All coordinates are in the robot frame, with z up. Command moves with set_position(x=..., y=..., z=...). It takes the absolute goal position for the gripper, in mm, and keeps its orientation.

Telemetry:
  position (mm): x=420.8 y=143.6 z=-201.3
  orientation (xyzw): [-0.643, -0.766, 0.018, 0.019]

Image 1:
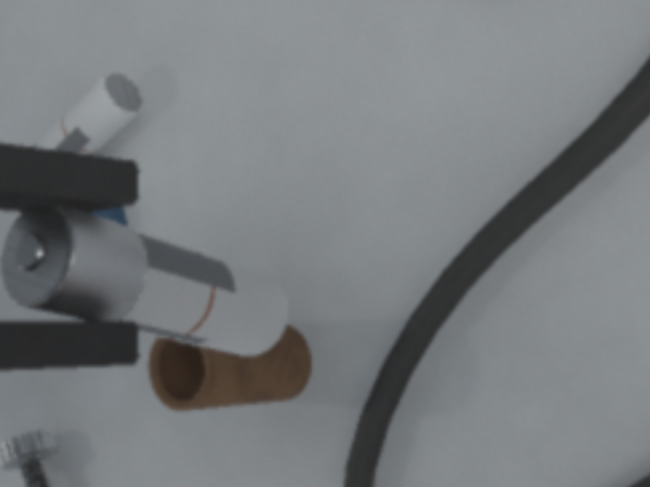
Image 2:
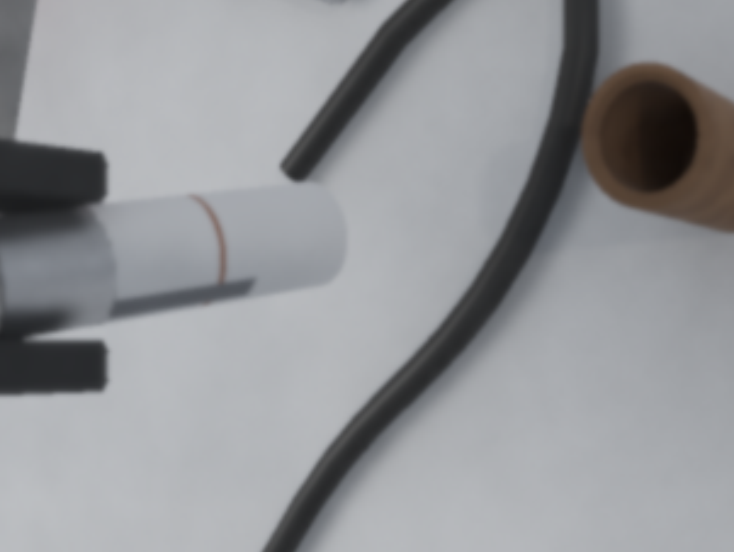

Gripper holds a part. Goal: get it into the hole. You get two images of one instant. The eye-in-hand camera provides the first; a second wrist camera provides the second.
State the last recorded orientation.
[-0.643, -0.766, 0.018, 0.019]

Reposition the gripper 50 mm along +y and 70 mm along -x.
set_position(x=350.8, y=193.6, z=-201.3)
